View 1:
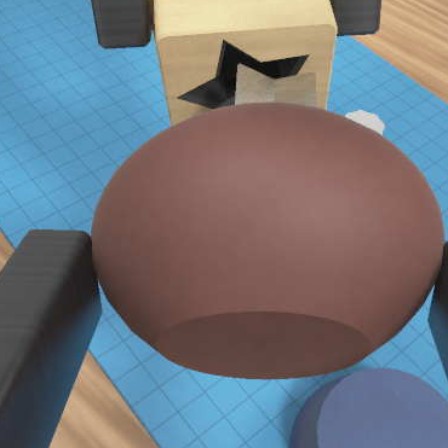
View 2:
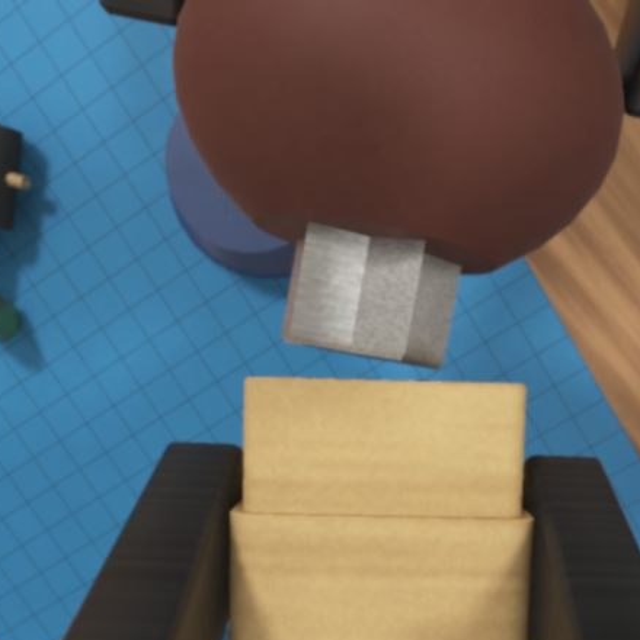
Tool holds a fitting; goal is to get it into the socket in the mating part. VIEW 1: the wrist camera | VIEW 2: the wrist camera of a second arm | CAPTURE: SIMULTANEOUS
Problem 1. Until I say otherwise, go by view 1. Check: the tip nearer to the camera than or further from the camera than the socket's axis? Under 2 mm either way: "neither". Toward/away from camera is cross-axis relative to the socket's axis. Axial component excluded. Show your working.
View 1: tip at (269,102), socket at (248,91)
View 2: tip at (356,354), socket at (383,380)
Let g be the gap along the axis, d the offset away from view 1's camera, and s the offset to the right in view 1
s ≈ 3.7 mm
In view 1 it looks 2.7 mm out along the axis: 0.72 g + 0.69 d - 0.01 s = 2.7
In view 2 it looks 3.3 mm out along the axis: 1.0 g = 3.3
Solving: g = 3.3 mm, d = 0.5 mm
So: neither
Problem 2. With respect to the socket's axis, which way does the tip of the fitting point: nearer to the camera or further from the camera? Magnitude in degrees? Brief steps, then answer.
If it were straight, the fitting would be seen about 48° from end-on
It's seen about 47° from end-on
Its back end leans 48 - 47 = 1° nearer to the camera, so its tip points further from the camera
So: 1° further
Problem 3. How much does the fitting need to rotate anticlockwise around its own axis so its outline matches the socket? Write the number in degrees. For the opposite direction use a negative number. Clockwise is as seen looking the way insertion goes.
-11
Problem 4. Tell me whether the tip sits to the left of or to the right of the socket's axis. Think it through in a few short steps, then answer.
Tip at (269,102), socket at (248,91)
Gap along the axis ≈ 3.3 mm
Pushed straight in, it lands at (267,90)
Its miss has a component of 18.5 px to the right
Scale that way ≈ 5.03 px/mm
Offset = 18.5 / 5.03 = 3.7 mm
So: right
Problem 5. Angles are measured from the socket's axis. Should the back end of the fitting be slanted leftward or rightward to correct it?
It should be slanted rightward.
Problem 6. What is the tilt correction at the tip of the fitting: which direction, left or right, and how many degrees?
Left, 9°
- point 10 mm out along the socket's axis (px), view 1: (254,130)
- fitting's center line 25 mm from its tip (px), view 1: (266,209)
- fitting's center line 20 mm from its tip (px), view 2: (383,206)
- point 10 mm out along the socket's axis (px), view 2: (385,305)
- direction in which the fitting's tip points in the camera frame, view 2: [-0.18, 0.98, 0.08]
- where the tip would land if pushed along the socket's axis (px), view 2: (356,379)
